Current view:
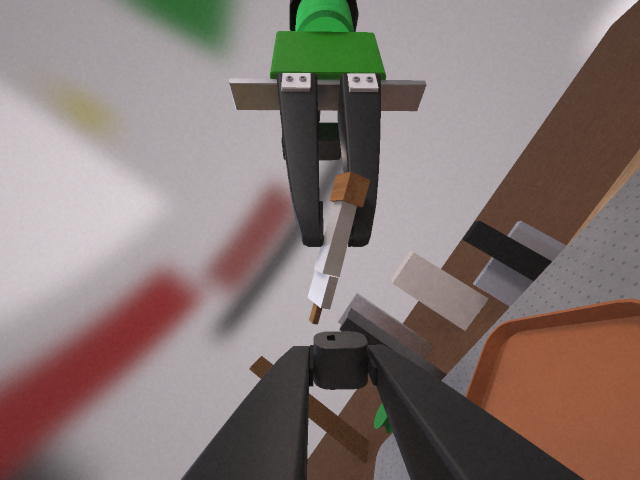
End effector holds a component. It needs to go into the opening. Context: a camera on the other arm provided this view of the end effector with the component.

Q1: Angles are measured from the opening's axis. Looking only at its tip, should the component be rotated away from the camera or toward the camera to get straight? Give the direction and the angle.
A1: Away from the camera, 1.7°
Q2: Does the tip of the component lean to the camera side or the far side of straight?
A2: It leans to the camera side, by 1.7°.
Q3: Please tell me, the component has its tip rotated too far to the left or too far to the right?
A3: Too far to the left.
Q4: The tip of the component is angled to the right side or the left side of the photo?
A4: It is angled to the left side.
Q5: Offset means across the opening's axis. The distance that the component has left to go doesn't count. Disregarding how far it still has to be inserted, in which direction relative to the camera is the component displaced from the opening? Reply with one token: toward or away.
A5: away
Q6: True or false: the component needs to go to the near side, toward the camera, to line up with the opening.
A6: True
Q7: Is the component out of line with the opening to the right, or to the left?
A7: left
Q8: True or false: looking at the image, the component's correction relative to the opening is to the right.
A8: True
